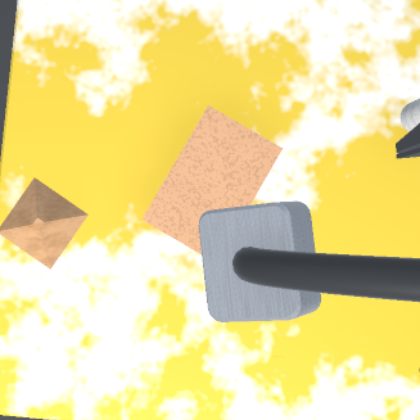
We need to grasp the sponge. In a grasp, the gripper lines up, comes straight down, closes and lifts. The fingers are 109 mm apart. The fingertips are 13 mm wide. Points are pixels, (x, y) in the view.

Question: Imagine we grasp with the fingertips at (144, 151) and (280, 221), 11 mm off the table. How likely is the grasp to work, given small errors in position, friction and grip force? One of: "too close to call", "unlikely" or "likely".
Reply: likely
